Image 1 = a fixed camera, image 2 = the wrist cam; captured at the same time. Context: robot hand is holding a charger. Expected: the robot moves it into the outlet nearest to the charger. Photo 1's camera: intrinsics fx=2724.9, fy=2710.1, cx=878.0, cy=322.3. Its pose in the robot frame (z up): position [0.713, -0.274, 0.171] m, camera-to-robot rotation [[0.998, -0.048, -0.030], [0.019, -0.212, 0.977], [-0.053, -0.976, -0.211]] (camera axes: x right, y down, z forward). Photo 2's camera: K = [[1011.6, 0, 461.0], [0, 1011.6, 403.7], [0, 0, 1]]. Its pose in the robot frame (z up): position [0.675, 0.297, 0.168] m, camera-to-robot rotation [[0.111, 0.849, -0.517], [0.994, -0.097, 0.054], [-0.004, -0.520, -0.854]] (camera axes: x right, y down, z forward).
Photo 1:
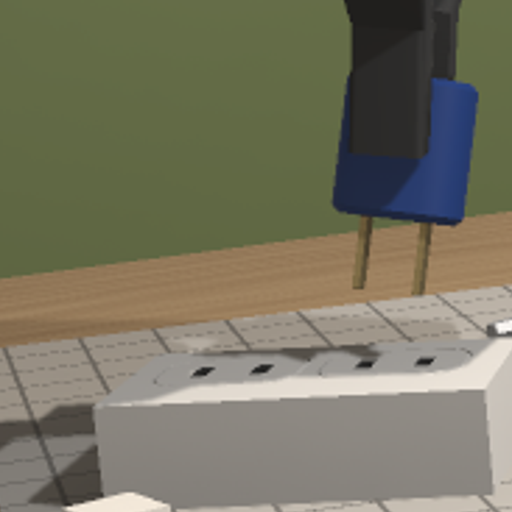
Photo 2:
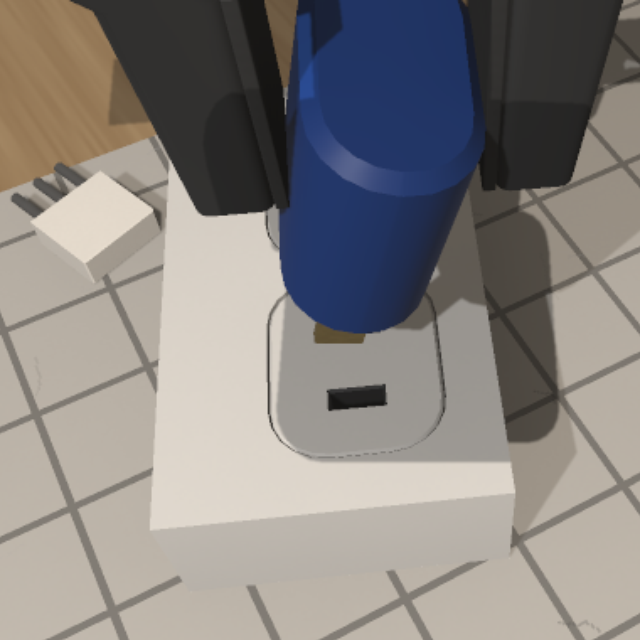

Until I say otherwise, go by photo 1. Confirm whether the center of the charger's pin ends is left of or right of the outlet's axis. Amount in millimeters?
left, 0.1 mm
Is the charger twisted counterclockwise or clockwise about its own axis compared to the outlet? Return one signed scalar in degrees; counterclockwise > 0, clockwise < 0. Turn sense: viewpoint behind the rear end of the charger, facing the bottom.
0
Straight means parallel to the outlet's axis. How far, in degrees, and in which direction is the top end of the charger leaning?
12° to the right
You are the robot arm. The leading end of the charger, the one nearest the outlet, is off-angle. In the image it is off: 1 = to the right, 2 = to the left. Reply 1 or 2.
2
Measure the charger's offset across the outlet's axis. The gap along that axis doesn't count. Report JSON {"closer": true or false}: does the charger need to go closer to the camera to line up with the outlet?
{"closer": false}
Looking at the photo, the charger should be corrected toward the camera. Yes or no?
No
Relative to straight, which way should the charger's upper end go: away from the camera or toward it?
Its upper end should go toward the camera.
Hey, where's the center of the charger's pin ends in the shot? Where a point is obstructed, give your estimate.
(387, 292)
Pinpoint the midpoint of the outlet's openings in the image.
(395, 363)
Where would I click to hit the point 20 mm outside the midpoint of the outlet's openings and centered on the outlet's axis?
(386, 271)
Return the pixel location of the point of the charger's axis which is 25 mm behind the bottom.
(402, 176)
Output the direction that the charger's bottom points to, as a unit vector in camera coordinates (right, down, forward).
[-0.12, 0.99, 0.00]
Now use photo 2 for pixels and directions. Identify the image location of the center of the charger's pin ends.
(335, 296)
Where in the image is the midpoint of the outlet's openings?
(354, 360)
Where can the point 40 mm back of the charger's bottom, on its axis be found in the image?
(383, 99)
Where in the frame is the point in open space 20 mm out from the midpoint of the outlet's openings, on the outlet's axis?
(339, 273)
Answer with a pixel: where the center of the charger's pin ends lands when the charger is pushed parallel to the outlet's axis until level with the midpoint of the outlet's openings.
(347, 361)
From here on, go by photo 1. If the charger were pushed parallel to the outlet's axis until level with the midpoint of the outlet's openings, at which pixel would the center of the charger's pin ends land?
(394, 364)
